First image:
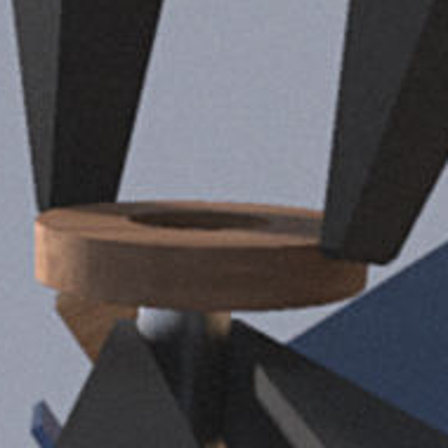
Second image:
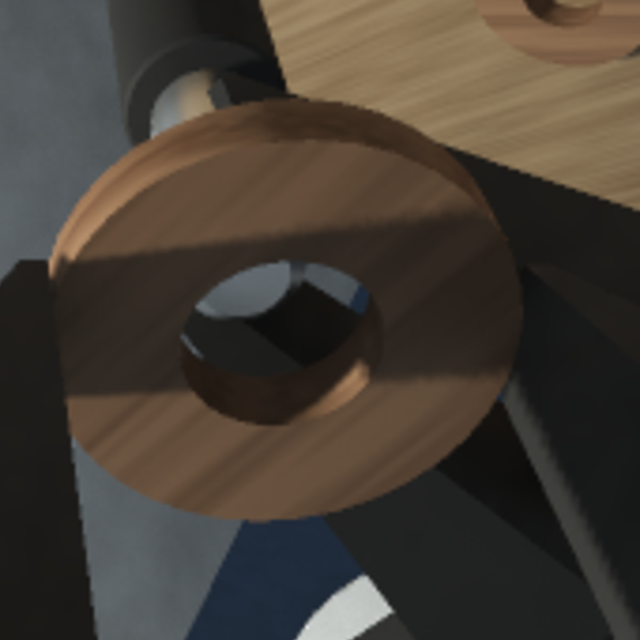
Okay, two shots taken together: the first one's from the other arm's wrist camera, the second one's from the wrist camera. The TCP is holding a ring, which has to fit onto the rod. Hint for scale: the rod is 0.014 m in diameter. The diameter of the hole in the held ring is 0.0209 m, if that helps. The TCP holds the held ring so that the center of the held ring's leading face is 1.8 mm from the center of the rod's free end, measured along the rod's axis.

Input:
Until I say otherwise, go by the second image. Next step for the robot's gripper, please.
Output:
It's lined up and straight, so slide it straight on.
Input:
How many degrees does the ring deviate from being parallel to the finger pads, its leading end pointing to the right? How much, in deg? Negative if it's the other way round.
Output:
-0.1
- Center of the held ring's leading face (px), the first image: (195, 276)
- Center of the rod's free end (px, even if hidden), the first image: (186, 284)
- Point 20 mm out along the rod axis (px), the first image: (192, 151)
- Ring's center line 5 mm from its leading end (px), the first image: (197, 243)
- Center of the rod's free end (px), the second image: (243, 278)
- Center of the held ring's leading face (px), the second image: (269, 298)
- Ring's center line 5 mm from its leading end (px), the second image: (276, 326)
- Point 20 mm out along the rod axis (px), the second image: (269, 395)
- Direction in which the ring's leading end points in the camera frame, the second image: [0.01, -0.58, 0.82]
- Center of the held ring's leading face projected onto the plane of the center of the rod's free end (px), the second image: (267, 289)
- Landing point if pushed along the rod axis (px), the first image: (195, 288)
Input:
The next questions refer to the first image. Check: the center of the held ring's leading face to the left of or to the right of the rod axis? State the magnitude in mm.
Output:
Right, 1.4 mm
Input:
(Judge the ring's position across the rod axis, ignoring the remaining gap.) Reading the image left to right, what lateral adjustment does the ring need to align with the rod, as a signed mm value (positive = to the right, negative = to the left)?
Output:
-1.4 mm
